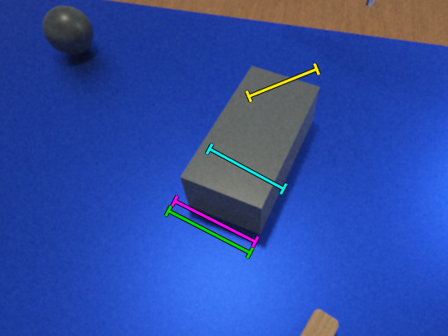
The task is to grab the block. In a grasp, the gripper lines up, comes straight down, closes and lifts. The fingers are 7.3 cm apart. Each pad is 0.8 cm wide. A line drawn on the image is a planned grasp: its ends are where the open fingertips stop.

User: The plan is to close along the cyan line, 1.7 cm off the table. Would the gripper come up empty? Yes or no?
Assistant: No
